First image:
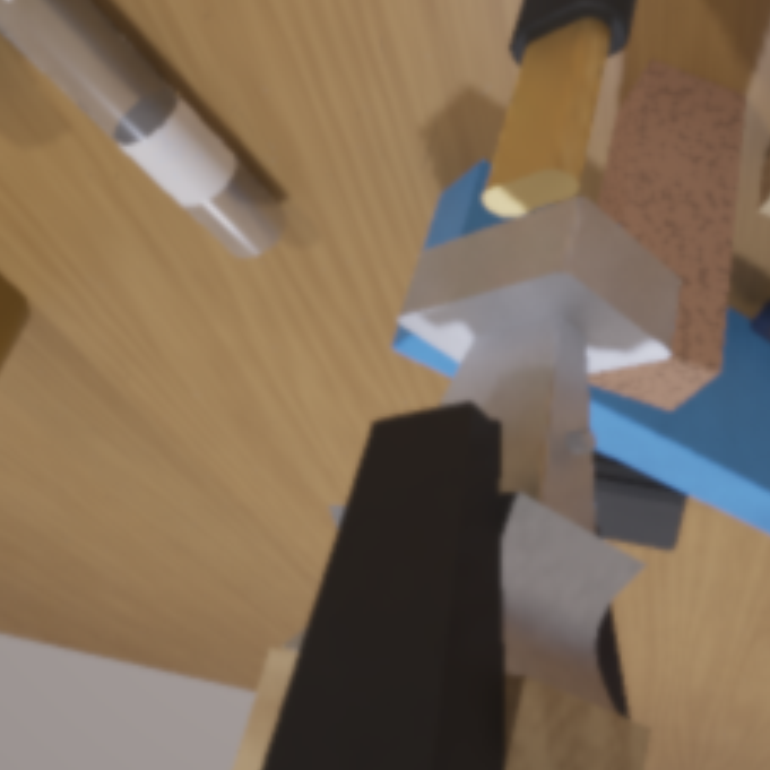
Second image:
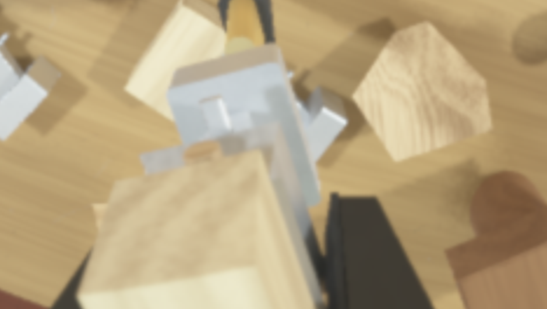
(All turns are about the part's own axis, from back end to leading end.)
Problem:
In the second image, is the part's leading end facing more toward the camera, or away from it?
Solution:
Away
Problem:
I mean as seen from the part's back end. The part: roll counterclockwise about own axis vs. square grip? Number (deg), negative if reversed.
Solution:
19
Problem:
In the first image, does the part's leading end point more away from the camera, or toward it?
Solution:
Away
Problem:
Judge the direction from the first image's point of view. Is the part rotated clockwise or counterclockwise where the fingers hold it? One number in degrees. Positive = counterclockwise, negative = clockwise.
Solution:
19
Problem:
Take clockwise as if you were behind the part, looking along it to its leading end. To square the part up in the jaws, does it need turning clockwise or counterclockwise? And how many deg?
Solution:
19° clockwise
